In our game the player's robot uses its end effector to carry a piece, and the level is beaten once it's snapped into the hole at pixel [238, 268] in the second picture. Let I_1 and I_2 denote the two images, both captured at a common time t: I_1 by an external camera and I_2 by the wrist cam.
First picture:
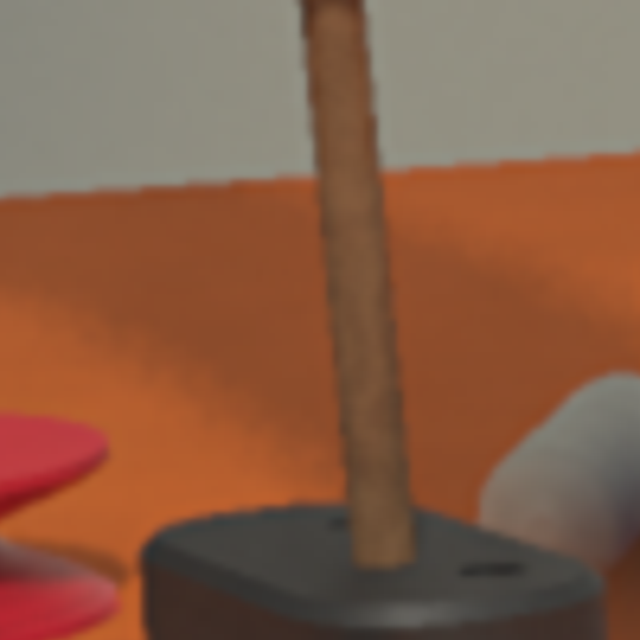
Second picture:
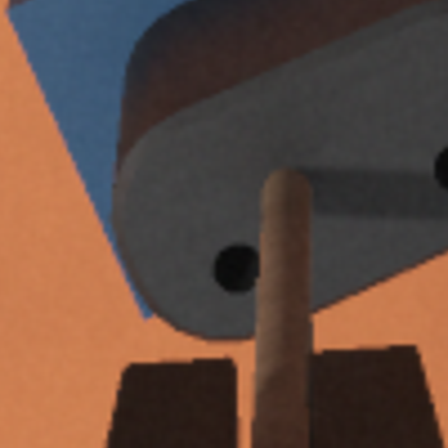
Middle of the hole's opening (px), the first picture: [492, 570]
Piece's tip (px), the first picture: [385, 559]
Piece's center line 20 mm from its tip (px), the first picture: [358, 281]
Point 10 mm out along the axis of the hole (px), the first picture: [485, 428]
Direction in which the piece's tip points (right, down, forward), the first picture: [0.09, 0.96, 0.25]
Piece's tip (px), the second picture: [286, 192]
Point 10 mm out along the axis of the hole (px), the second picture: [240, 324]
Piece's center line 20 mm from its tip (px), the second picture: [285, 291]
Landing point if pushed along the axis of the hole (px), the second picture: [286, 190]
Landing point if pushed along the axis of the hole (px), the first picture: [385, 563]

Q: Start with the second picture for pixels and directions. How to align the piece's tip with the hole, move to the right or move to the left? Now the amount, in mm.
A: 5.0 mm left

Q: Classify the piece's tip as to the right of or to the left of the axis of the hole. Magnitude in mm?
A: 5.0 mm right

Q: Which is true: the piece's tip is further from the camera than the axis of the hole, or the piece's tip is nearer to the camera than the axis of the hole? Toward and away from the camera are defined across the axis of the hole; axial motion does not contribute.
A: Nearer

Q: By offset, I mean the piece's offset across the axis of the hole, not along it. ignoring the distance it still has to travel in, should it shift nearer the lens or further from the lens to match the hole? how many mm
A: further from the lens, 7.0 mm

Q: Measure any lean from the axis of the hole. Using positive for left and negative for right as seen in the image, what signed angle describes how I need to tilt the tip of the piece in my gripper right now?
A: 2.8°

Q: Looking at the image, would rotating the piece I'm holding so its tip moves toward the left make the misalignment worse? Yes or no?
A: No

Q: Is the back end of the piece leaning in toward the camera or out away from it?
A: toward

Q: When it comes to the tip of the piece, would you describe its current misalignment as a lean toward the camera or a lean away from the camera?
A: Away

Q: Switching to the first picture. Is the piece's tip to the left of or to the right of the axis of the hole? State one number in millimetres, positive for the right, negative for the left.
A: -7.5

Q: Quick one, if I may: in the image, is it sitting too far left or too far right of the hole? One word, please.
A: left
